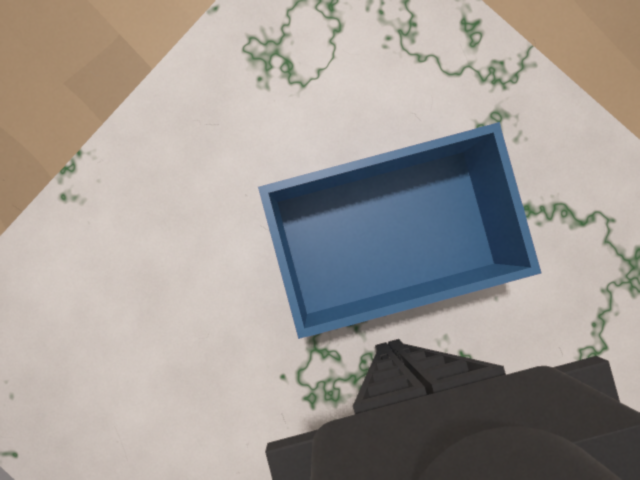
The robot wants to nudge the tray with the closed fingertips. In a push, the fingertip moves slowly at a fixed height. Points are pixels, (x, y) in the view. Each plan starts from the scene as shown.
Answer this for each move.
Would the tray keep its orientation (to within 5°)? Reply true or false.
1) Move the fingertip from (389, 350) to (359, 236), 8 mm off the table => false
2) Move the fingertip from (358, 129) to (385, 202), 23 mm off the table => true
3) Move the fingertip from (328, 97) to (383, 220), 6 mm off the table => true
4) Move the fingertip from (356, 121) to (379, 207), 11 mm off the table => true
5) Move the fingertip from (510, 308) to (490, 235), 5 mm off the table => false
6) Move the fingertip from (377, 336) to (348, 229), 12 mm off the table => false
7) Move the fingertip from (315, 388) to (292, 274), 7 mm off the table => false
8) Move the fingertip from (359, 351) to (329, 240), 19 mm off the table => false
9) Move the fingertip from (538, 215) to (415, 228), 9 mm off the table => true
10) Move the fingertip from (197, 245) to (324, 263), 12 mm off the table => false
